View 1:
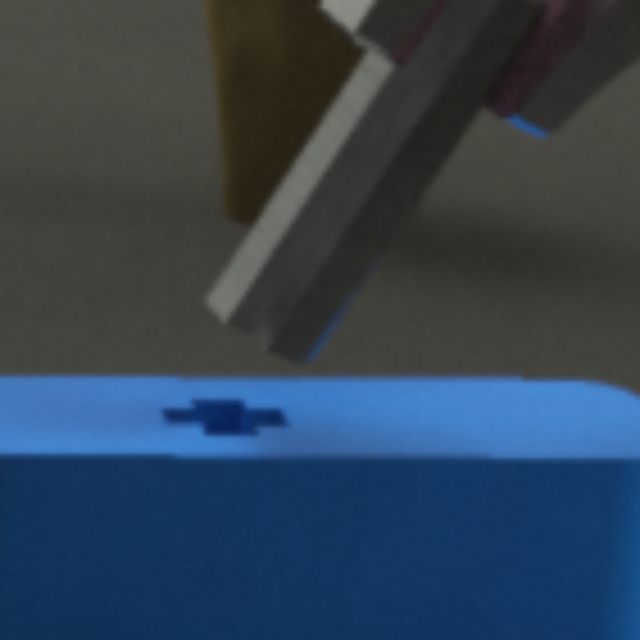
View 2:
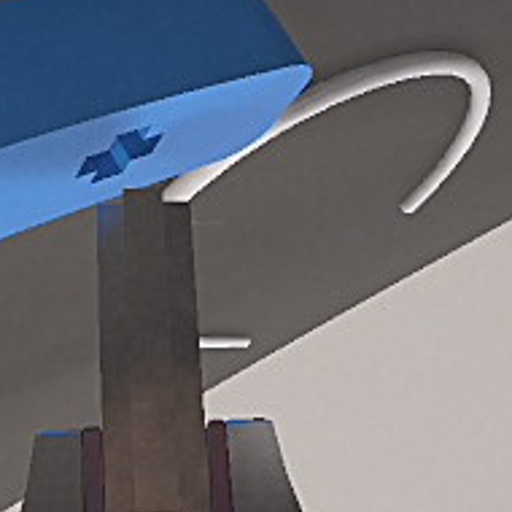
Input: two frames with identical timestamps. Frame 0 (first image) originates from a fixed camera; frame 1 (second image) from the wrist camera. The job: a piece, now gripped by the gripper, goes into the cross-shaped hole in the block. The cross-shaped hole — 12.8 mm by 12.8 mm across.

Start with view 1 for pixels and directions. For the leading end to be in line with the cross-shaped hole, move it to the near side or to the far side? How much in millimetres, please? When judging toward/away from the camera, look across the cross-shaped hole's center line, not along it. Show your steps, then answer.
View 1: leading end at [259, 331], cross-shaped hole at [224, 417]
View 2: leading end at [143, 212], cross-shaped hole at [120, 155]
Let g be the gap along the axis, d the offset away from view 1's camera, and s the offset to the right in view 1
s ≈ 2.9 mm
In view 1 it looks 9.0 mm out along the axis: 0.95 g + 0.3 d = 9.0
In view 2 it looks -1.1 mm across the axis (right is positive): -0.66 d - 0.75 s = -1.1
Solving: g = 10.0 mm, d = -1.6 mm
Final answer: 1.6 mm to the far side

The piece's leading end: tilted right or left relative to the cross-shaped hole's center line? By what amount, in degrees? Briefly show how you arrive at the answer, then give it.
Leading end at [259, 331]
30 mm back along its center line: [424, 80]
If it were straight, that would be at [281, 41]
The difference has a component of 146.6 px right
At about 10.19 px/mm, that's 146.6 / 10.19 = 14.4 mm
Its back end leans asin(14.4 / 30) = 29° that way, so its leading end points left
Final answer: 29 degrees left

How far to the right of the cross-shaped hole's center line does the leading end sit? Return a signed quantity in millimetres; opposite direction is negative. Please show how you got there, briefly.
Leading end at [259, 331], cross-shaped hole at [224, 417]
Gap along the axis ≈ 9.9 mm
Pushed straight in, it lands at [251, 423]
Its miss has a component of 27.6 px right
Scale that way ≈ 9.64 px/mm
Offset = 27.6 / 9.64 = 2.9 mm
Final answer: +2.9

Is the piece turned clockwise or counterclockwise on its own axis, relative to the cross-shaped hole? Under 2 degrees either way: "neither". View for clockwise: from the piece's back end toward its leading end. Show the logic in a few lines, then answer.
Across its leading end, its midline runs from [215, 312] to [301, 351]
Matched to the cross-shaped hole, that would run from [209, 304] to [307, 359]
So it's rolled about 20° counterclockwise
Final answer: Counterclockwise

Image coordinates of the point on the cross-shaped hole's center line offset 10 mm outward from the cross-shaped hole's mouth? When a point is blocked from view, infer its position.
[231, 325]

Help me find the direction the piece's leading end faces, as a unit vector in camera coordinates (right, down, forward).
[-0.48, 0.78, 0.40]

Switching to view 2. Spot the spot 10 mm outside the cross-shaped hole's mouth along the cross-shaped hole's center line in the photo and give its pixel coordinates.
[154, 214]

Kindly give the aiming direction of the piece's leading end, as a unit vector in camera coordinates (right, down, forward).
[-0.08, -0.96, 0.25]

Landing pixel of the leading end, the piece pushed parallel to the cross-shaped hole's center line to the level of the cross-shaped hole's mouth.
[108, 152]

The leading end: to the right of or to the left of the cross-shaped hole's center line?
Left

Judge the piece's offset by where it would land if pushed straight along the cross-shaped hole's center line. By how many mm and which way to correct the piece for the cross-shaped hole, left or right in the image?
1.1 mm right
